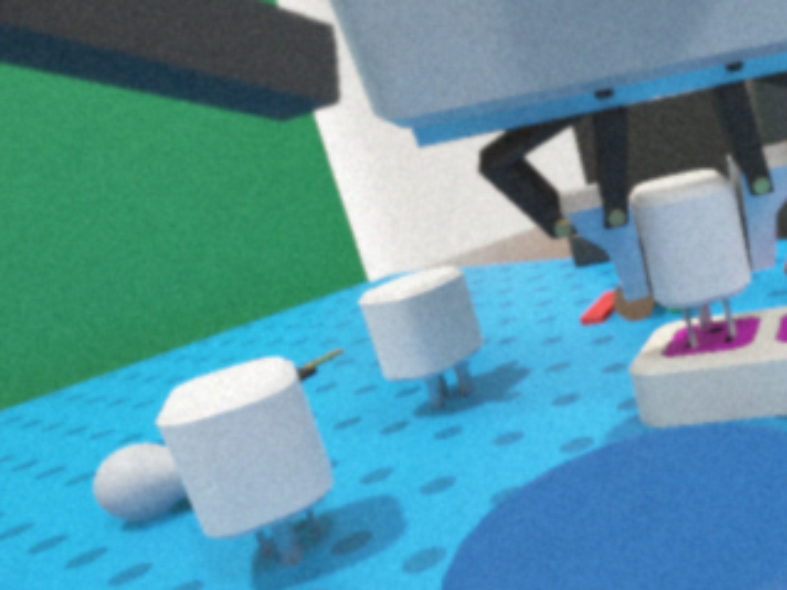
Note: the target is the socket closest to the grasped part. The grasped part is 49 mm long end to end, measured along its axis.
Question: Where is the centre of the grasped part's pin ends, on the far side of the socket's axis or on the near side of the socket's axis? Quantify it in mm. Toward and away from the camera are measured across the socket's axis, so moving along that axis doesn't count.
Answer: Unclear from this view: probably between 10.0 mm to the near side and 1.0 mm to the far side. A closer look or another angle would help.
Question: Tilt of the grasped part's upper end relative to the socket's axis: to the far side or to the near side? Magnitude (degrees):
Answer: 2° to the near side
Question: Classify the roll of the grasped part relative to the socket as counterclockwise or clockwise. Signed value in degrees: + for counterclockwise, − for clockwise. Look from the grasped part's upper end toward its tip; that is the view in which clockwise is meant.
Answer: 20
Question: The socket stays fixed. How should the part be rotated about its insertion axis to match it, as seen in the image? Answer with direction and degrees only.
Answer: clockwise 20 degrees
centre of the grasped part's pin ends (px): (709, 334)
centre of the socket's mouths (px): (712, 336)
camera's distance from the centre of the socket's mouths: 24.7 cm
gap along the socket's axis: 2.1 mm
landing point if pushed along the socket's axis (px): (711, 340)
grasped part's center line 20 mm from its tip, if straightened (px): (697, 274)
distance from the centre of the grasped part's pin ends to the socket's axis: 4.3 mm
